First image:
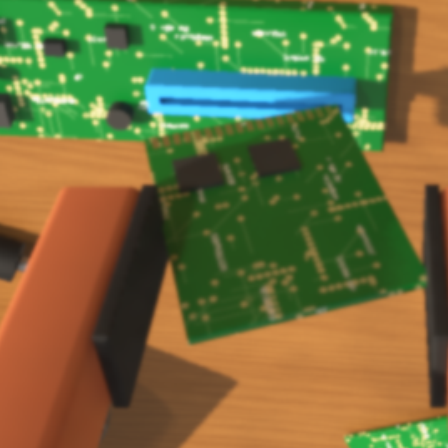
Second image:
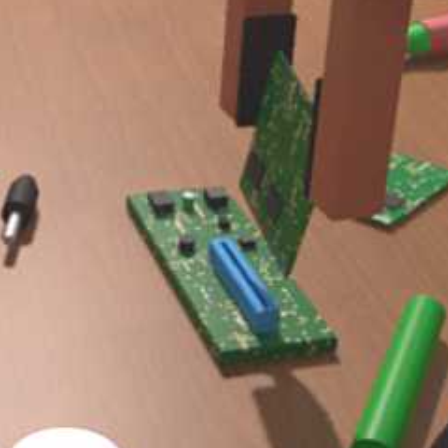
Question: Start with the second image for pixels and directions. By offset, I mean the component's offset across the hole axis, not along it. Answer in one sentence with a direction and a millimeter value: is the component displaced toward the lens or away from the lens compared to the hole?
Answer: It is displaced 1.7 mm away from the lens.
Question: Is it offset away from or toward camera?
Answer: Away
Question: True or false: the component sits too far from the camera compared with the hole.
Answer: True
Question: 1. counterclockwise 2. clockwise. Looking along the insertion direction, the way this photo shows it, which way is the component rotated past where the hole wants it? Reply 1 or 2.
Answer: 1
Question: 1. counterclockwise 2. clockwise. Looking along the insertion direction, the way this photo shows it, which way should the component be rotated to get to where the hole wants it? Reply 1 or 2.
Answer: 2
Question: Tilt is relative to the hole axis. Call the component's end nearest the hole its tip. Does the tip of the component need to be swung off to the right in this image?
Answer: Yes.
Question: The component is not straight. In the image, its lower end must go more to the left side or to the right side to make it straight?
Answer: right
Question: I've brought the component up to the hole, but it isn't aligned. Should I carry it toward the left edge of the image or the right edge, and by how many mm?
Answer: The left edge, 4.6 mm
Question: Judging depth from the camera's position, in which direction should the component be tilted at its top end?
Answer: Away from the camera's position
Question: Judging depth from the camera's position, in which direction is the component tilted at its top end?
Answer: Toward the camera's position
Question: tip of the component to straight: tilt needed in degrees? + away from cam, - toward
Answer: -17°
